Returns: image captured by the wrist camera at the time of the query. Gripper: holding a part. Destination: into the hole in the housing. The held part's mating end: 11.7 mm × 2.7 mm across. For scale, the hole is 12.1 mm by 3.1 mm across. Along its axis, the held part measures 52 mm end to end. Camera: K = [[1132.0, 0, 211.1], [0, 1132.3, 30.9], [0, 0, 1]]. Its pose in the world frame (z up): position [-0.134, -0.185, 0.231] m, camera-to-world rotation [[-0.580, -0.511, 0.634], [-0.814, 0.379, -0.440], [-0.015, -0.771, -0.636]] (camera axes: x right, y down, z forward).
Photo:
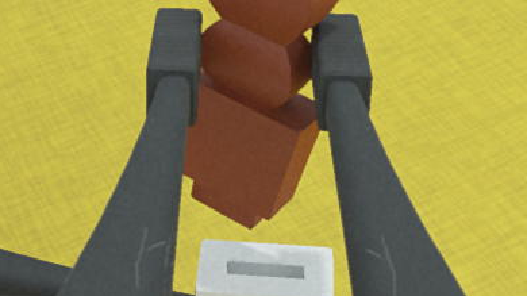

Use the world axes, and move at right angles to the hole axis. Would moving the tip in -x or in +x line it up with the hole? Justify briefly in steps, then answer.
Move right ≈ 6.7 mm, along [-0.63, -0.78, -0.02]
Move away from the camera ≈ -4.6 mm, along [0.77, -0.61, -0.17]
x: 6.7 × -0.63 + -4.6 × 0.77 = -7.8 mm
=> -x
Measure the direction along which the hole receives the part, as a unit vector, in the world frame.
[-0.11, 0.12, -0.99]
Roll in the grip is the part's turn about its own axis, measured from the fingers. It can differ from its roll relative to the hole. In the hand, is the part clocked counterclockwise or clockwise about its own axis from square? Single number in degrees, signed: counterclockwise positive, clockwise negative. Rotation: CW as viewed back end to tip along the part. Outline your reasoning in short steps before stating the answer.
Across its tip, its midline runs from (196, 194) to (255, 226)
Square in the fingers, that would run from (190, 205) to (260, 215)
So it's rolled about 32° clockwise
=> -32
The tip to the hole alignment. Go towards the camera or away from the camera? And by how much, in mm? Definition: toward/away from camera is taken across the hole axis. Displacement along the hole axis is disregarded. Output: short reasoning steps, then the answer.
Tip at (225, 210), hole at (265, 268)
Gap along the axis ≈ 7.5 mm
Pushed straight in, it lands at (224, 246)
Its miss has a component of 19.8 px away from the camera
Scale that way ≈ 4.27 px/mm
Offset = 19.8 / 4.27 = 4.6 mm
=> 4.6 mm towards
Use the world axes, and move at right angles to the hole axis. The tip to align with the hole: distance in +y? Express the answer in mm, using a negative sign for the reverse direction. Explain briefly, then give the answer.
Move right ≈ 6.7 mm, along [-0.63, -0.78, -0.02]
Move away from the camera ≈ -4.6 mm, along [0.77, -0.61, -0.17]
y: 6.7 × -0.78 + -4.6 × -0.61 = -2.4 mm
=> -2.4
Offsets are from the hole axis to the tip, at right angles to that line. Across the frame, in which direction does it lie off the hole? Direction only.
left
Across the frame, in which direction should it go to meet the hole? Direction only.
right
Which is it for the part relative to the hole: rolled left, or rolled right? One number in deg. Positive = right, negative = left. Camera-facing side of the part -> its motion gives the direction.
-29
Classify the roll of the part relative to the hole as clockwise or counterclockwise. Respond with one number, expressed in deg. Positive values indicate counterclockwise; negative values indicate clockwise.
-29
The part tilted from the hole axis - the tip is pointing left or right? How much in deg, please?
8° left
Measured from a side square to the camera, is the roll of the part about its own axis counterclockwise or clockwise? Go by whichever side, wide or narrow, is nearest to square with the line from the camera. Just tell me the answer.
Clockwise
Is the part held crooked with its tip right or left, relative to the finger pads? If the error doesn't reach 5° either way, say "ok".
Left
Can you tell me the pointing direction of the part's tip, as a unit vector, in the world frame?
[-0.02, 0.22, -0.98]
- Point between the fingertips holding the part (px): (256, 38)
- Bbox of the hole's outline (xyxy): [226, 259, 304, 278]
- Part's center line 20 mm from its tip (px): (246, 106)
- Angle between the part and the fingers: 83°
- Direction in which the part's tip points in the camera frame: [-0.15, 0.85, 0.51]
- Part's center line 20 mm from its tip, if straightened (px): (228, 103)
